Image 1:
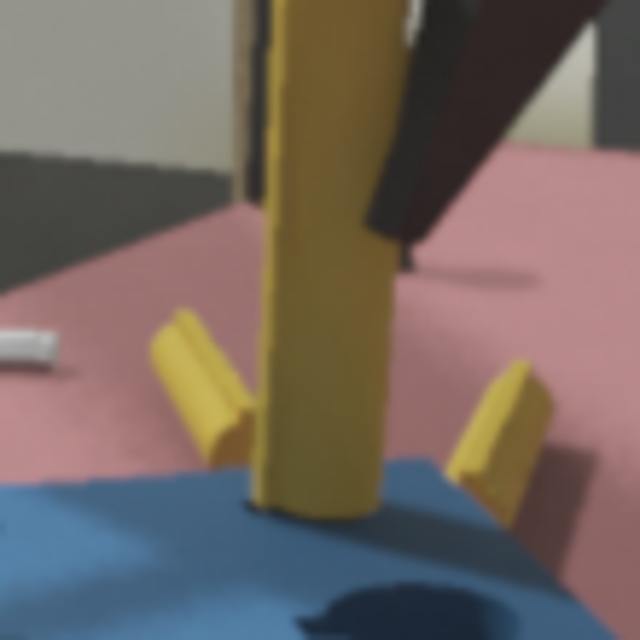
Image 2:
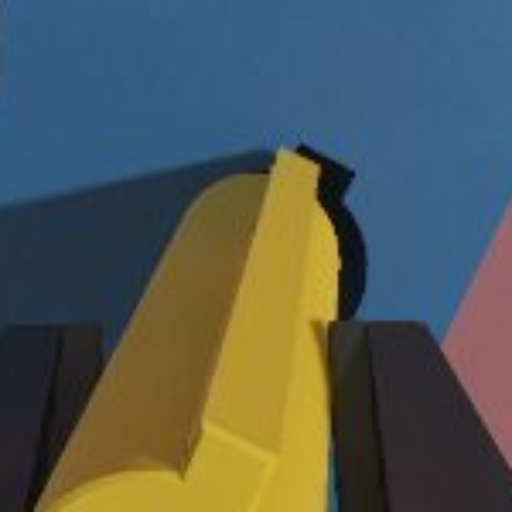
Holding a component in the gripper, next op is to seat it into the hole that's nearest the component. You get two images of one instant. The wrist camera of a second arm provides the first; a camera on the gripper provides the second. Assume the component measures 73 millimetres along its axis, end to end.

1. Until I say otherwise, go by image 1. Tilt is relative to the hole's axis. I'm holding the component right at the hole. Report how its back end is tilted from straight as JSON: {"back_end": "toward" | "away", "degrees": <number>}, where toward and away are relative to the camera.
{"back_end": "toward", "degrees": 1.6}

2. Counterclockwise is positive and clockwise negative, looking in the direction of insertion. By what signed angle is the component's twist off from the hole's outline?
+2.9°

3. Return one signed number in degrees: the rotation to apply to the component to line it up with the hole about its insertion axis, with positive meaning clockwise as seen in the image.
2.9

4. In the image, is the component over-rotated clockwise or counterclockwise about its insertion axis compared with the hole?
counterclockwise

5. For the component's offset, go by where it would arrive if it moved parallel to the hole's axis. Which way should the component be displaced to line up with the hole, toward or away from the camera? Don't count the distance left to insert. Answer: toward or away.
away

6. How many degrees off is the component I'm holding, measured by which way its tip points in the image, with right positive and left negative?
-1.8°

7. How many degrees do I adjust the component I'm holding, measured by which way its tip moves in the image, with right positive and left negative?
1.8°
